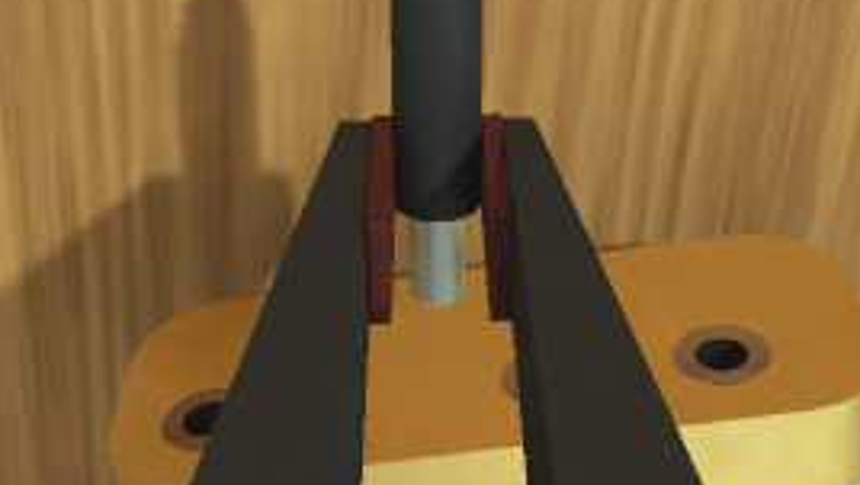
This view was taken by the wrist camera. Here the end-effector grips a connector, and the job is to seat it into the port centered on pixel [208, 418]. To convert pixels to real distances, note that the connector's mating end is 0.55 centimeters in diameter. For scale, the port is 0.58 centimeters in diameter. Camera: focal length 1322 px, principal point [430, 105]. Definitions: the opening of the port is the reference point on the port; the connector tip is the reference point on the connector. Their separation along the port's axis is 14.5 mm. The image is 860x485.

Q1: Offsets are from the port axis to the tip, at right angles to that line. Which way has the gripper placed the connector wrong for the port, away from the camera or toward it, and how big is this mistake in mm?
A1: Toward the camera, 8.9 mm.
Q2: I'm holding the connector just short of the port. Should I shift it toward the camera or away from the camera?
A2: I should shift it away from the camera.
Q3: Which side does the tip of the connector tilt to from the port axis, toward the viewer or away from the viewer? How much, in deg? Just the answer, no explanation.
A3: 1.4° toward
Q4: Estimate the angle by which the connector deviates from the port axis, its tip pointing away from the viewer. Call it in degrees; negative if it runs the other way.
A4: -1.4
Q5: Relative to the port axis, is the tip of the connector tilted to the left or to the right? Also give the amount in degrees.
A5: 8.1° left
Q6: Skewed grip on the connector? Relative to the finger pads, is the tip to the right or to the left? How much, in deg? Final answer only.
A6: 0.8° left
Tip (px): [438, 297]
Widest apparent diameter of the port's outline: 53 px
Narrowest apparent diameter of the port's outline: 31 px
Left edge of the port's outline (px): [182, 424]
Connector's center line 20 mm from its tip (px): [437, 118]
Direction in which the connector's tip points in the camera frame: [0.01, 0.92, 0.39]
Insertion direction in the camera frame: [0.14, 0.89, 0.43]
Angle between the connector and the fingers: 93.2°
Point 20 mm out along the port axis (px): [167, 267]
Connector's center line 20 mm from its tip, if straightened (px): [409, 124]
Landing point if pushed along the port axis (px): [456, 410]
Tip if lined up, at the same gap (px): [179, 310]
